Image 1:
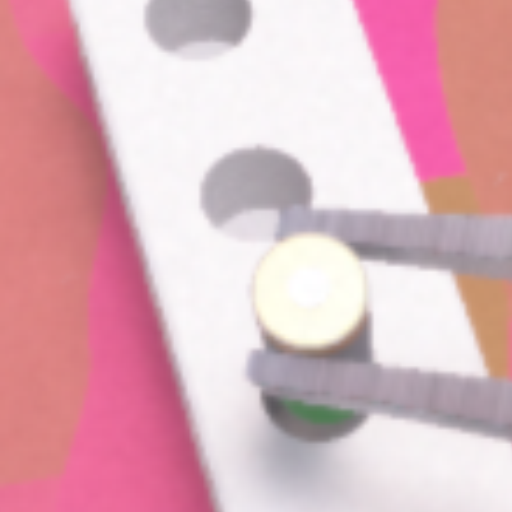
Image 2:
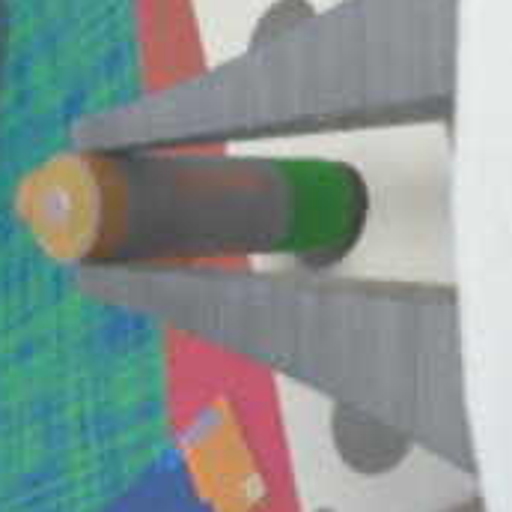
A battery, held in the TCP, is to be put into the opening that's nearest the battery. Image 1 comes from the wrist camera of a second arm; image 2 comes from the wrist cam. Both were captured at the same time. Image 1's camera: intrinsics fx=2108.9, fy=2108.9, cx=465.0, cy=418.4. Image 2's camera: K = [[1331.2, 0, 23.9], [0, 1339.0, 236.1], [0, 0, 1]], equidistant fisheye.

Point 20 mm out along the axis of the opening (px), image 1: (315, 322)
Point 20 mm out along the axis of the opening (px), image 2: (234, 180)
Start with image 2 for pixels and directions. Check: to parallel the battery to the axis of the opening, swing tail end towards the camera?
No
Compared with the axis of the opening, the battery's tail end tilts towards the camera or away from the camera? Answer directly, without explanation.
Towards
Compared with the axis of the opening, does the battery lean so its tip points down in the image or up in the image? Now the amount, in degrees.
Up, 13 deg
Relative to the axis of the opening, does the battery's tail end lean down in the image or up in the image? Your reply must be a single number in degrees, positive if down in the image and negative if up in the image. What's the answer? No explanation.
13
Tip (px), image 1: (324, 375)
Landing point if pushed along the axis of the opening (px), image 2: (330, 208)
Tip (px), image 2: (318, 204)
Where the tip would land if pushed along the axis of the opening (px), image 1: (325, 383)
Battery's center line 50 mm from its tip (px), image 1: (309, 290)
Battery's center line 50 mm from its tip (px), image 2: (62, 208)
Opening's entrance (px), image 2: (326, 214)
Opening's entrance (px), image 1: (319, 388)
